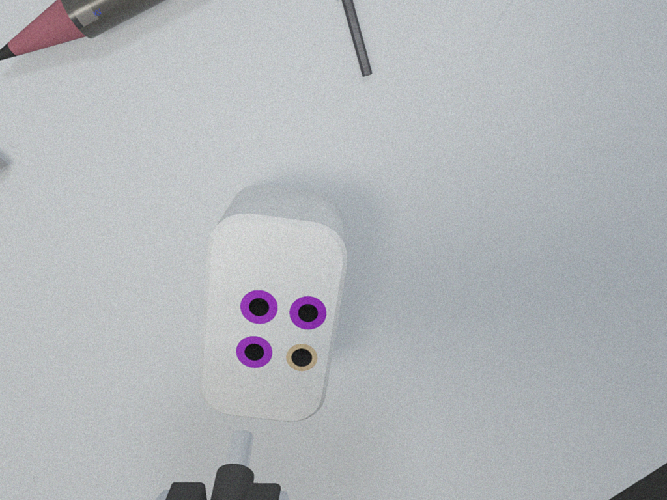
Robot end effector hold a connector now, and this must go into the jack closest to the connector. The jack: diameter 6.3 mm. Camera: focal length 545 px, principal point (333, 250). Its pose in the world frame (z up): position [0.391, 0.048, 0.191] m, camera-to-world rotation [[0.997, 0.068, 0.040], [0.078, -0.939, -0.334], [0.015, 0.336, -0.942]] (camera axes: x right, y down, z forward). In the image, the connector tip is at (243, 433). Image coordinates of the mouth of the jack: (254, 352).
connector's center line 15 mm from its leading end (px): (232, 491)
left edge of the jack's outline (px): (244, 350)
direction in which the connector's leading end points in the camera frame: [0.02, -0.57, 0.82]
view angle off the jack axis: 31 deg
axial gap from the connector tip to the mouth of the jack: 41.1 mm
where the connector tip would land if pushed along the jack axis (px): (261, 348)
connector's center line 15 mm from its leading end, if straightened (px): (233, 479)
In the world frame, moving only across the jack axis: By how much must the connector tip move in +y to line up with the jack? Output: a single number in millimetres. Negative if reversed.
-1.5
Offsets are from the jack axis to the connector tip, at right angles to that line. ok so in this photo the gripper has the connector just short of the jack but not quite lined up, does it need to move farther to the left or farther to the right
farther to the left
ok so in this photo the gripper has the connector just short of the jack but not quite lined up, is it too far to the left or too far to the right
too far to the right
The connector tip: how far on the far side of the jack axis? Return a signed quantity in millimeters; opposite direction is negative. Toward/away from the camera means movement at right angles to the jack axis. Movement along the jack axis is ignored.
-1.8
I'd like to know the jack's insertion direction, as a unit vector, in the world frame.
[0.00, 0.00, -1.00]
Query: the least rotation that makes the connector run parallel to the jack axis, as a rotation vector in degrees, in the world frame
[-15, 1, 0]
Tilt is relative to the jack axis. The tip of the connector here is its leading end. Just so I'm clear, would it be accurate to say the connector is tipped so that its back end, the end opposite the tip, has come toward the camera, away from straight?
No
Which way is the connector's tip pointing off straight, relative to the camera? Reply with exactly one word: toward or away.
toward
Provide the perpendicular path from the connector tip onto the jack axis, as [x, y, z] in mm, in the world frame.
[-2.2, -1.5, 0.0]
